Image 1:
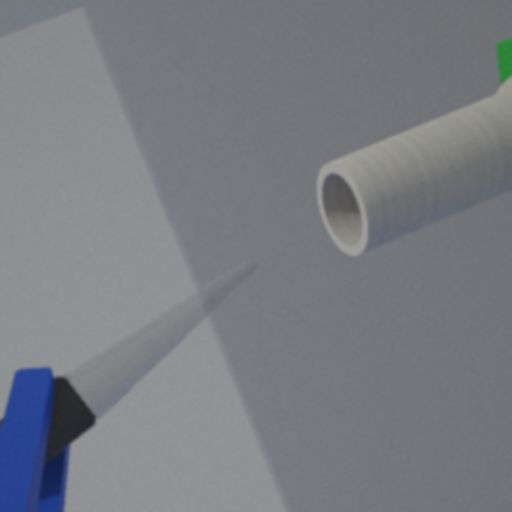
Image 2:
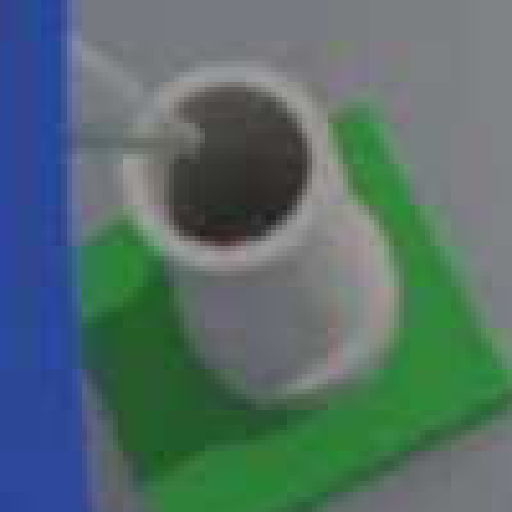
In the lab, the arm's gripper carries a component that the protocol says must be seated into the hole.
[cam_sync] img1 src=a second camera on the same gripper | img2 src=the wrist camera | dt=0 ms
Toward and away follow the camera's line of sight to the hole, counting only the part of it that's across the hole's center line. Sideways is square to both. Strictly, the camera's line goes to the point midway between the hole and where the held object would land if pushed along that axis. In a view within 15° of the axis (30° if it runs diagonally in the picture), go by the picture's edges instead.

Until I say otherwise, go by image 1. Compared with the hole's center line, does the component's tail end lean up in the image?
No
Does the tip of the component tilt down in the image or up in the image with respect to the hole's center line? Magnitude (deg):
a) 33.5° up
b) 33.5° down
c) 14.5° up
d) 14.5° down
c
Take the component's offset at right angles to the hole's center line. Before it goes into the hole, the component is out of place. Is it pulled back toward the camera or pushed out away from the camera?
Pulled back
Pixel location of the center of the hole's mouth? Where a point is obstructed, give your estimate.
(341, 210)
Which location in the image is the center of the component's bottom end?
(254, 263)
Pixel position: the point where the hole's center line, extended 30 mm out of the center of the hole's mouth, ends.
(194, 271)
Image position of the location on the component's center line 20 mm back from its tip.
(166, 331)
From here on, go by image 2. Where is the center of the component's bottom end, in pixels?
(187, 142)
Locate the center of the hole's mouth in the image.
(227, 164)
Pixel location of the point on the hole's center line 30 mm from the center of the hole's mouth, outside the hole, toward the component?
(166, 39)
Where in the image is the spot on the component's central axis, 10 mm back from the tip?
(138, 123)
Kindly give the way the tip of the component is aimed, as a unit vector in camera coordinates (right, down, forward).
[0.32, 0.18, 0.93]
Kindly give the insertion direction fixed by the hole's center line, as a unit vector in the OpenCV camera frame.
[0.14, 0.35, 0.93]
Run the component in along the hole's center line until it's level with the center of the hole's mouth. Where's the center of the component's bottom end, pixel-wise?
(226, 216)
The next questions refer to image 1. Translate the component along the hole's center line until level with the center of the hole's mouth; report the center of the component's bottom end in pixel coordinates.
(354, 221)
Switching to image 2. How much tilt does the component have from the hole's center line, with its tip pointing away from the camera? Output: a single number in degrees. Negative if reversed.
3.9
